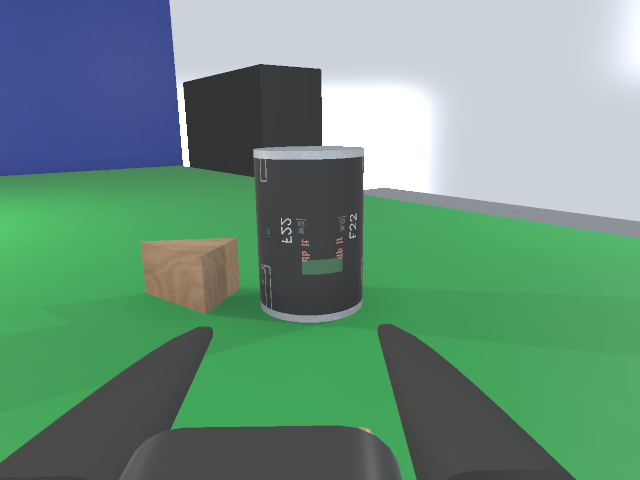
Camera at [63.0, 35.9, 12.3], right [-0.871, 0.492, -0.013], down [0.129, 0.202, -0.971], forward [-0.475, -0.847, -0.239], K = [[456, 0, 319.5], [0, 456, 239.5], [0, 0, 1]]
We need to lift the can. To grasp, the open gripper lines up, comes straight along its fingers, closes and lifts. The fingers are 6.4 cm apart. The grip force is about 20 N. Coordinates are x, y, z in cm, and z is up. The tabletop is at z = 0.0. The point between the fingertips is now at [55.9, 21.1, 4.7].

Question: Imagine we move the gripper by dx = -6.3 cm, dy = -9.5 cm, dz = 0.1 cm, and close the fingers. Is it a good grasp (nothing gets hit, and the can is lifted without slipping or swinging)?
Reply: No.

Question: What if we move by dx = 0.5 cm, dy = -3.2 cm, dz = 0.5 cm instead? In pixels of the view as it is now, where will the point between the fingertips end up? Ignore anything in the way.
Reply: [252, 295]

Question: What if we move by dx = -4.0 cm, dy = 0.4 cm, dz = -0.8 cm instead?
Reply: [384, 330]

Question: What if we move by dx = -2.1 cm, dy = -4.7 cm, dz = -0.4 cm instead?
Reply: [291, 293]

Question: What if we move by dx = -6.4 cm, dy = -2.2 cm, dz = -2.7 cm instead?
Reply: [390, 336]

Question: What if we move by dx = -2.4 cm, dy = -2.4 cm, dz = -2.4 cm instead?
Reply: [320, 348]

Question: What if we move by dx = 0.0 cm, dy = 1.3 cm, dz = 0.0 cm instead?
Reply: [311, 344]

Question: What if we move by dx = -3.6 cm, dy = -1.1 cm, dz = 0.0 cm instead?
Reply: [356, 304]

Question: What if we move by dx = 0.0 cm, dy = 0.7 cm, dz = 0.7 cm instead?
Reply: [303, 320]
